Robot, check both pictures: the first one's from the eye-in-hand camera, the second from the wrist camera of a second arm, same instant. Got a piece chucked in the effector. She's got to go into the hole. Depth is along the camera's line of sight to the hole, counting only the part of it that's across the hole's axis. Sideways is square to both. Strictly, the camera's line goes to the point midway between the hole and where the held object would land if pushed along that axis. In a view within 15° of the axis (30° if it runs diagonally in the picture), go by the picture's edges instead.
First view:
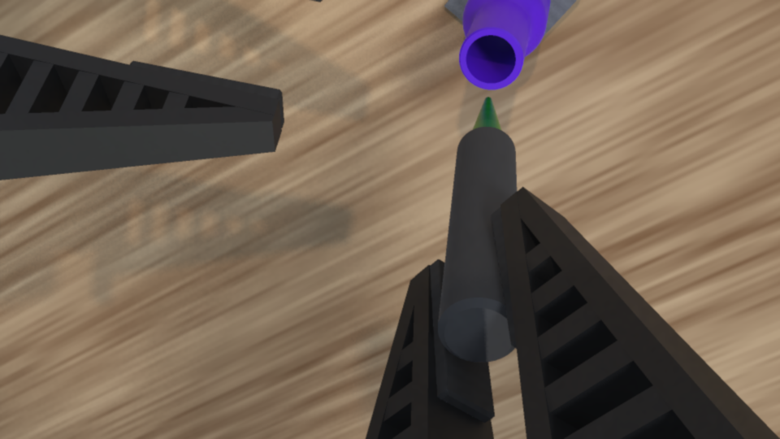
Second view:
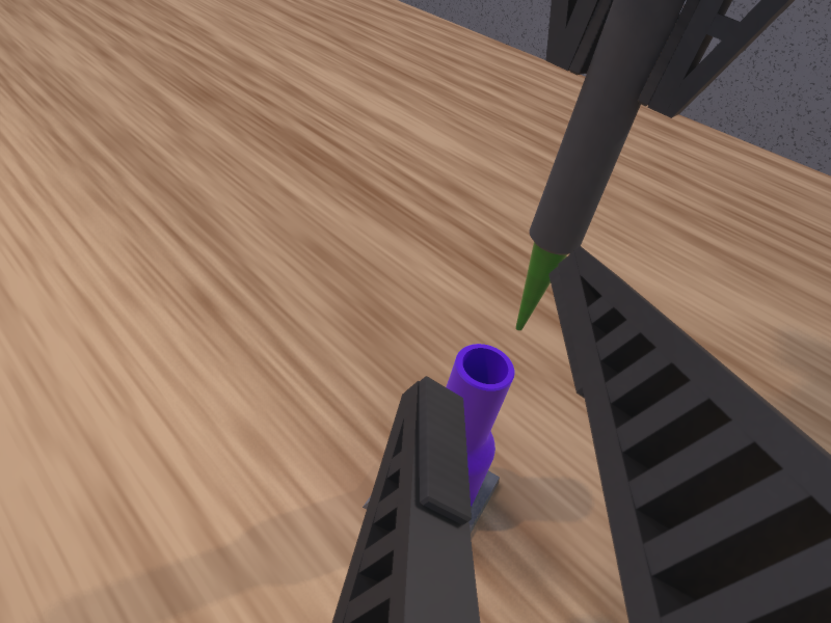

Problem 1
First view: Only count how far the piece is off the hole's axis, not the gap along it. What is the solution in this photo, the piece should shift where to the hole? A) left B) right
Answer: A
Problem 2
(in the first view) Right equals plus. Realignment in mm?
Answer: -2.4 mm
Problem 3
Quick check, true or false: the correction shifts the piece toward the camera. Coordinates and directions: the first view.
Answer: True
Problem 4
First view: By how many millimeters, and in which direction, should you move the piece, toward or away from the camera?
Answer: 5.0 mm toward the camera
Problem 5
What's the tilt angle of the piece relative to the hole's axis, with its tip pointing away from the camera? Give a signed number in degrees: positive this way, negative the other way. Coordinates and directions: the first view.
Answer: -1
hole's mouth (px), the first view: (490, 59)
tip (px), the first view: (488, 100)
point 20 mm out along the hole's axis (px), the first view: (480, 87)
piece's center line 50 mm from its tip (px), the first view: (483, 213)
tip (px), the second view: (518, 328)
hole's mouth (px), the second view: (485, 365)
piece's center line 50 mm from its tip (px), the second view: (592, 143)
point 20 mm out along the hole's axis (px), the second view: (506, 311)
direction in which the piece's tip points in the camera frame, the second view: [-0.20, 0.76, 0.62]
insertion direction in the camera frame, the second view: [-0.18, 0.69, 0.70]
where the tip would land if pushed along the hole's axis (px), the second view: (504, 362)
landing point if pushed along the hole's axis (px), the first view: (494, 81)
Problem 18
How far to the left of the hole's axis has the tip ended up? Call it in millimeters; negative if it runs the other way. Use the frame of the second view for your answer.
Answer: -4.2
